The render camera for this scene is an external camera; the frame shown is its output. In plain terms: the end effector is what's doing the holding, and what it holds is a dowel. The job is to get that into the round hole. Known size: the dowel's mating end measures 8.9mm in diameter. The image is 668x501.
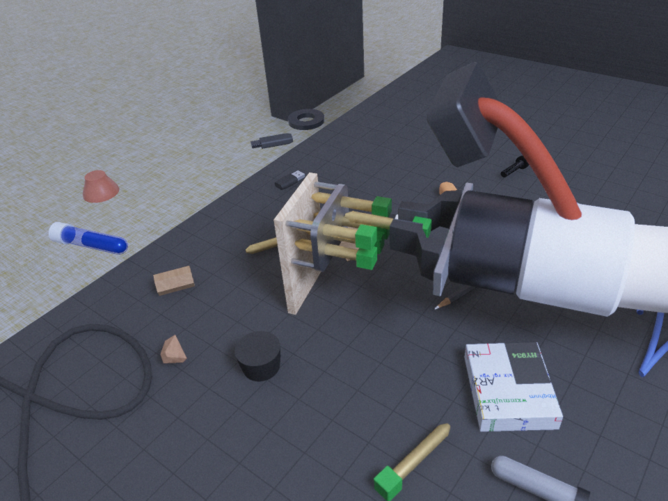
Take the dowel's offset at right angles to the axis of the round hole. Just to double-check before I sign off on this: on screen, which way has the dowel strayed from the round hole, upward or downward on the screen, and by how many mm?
Upward, 1.3 mm

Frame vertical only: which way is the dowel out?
Toward the top

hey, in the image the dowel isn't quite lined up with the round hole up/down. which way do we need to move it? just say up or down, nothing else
down
